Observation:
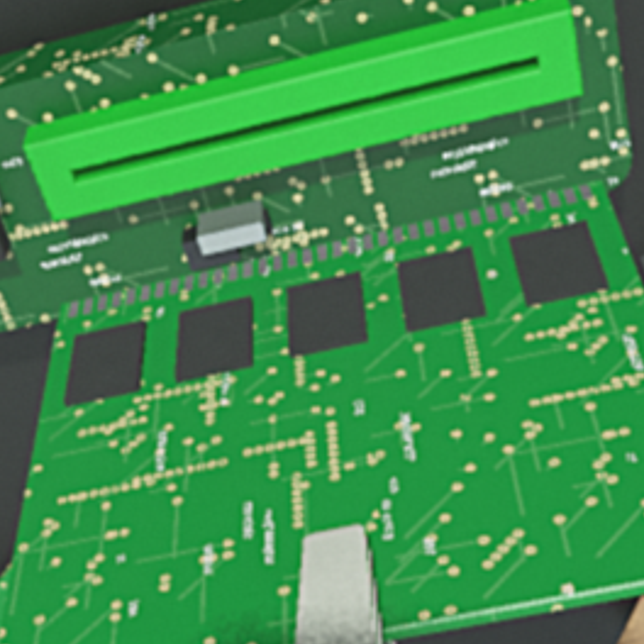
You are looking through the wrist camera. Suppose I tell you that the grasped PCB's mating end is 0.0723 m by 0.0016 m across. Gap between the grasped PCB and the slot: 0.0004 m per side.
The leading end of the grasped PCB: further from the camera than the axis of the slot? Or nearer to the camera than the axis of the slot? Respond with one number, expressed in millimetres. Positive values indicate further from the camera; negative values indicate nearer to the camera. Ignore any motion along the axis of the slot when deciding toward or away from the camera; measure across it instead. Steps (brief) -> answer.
Leading end at (324, 248), slot at (299, 122)
Gap along the axis ≈ 38.2 mm
Pushed straight in, it lands at (314, 117)
Its miss has a component of 3.3 px nearer to the camera
Scale that way ≈ 6.03 px/mm
Offset = 3.3 / 6.03 = 0.5 mm
Final answer: -0.5
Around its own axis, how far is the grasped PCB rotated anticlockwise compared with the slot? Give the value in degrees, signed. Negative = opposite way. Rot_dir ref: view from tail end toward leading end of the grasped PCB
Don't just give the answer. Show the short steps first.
Across its leading end, its midline runs from (73, 305) to (590, 187)
Matched to the slot, that would run from (73, 305) to (590, 187)
So it's rolled about 0°
Final answer: 0
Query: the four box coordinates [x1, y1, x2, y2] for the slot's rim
[75, 57, 534, 182]
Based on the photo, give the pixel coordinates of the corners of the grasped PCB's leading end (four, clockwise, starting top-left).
(71, 301), (589, 181), (590, 192), (75, 310)
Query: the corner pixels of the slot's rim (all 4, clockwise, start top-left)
(75, 169), (532, 57), (534, 71), (80, 182)
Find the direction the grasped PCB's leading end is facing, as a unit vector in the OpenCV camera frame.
[0.00, -0.62, 0.78]
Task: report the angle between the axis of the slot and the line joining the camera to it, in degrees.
26
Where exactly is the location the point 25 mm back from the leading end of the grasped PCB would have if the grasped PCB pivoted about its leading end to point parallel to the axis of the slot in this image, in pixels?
(332, 359)
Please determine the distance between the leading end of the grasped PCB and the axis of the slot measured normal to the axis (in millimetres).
2.4
